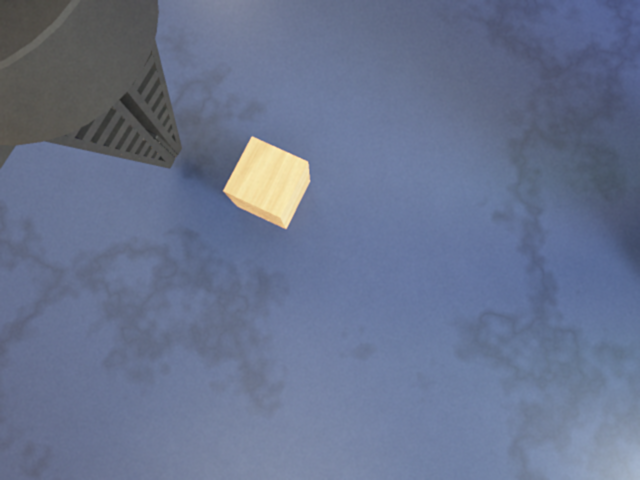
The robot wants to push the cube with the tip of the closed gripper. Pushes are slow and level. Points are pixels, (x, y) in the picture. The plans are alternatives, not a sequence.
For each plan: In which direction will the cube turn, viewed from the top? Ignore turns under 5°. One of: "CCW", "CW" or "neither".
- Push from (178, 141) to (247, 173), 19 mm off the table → neither
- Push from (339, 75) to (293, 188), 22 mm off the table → CW
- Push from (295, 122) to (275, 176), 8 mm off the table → neither
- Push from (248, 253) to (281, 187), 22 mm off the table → CCW
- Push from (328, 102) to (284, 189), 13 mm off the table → CW
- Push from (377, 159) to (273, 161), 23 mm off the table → CCW
